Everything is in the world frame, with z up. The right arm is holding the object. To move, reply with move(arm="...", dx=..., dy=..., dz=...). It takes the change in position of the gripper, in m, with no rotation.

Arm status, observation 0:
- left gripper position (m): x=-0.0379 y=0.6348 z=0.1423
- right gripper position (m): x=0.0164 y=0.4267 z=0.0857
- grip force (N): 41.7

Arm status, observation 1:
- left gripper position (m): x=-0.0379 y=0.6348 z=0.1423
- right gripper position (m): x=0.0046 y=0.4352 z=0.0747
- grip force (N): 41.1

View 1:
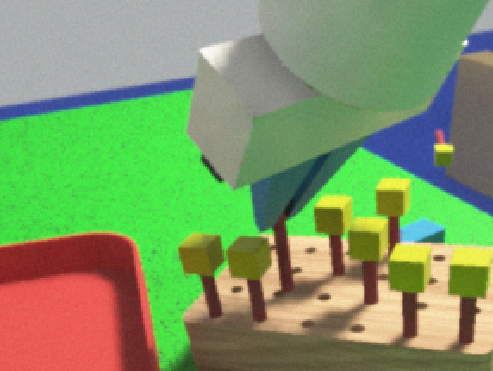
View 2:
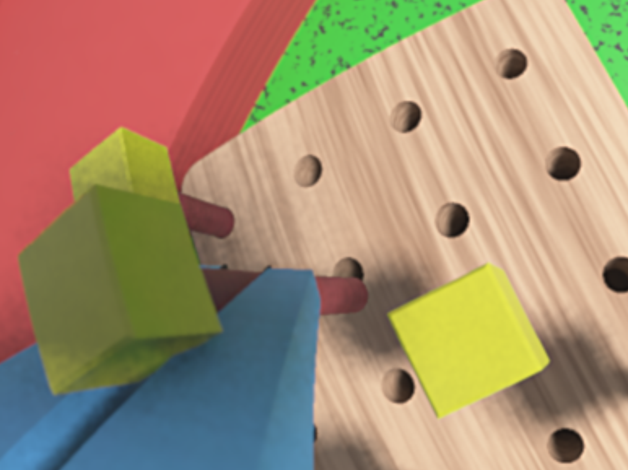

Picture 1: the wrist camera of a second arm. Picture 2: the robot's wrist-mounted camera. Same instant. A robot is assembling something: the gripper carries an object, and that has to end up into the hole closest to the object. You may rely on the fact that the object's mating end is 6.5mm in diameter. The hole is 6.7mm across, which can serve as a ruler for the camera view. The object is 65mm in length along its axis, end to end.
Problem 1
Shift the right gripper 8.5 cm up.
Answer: move(arm="right", dx=0.0000, dy=0.0000, dz=0.0850)
